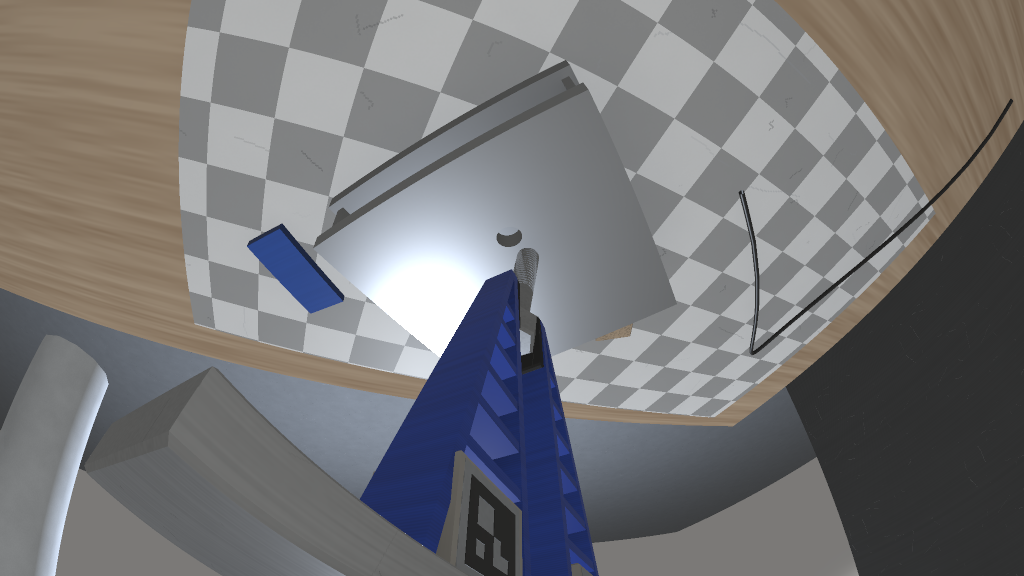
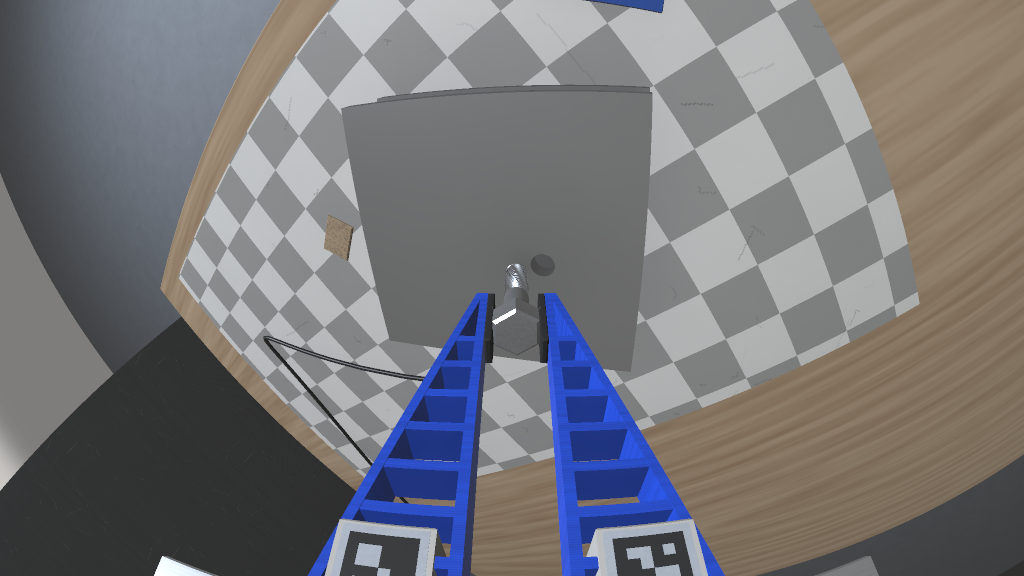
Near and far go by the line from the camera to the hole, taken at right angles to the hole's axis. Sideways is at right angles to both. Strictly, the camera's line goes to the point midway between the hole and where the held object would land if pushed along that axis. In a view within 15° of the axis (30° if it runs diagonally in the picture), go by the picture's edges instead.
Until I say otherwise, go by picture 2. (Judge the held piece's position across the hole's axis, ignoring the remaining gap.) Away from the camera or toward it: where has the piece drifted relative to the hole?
Away from it

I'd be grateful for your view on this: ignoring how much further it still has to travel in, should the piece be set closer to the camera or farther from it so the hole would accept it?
closer

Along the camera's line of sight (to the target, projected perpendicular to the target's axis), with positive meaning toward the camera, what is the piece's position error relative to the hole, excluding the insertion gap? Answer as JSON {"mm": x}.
{"mm": -5.9}

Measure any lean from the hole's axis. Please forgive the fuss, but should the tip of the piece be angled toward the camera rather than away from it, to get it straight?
Yes

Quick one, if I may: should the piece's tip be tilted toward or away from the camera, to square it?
Toward

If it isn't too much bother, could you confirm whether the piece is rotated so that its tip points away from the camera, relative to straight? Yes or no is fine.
Yes

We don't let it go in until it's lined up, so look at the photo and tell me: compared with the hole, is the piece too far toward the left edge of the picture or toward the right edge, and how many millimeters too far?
Toward the left edge, 7.2 mm

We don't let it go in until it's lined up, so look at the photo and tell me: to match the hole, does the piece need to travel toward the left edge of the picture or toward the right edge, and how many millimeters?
Toward the right edge, 7.2 mm

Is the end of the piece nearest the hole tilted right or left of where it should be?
left

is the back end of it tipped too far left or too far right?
right
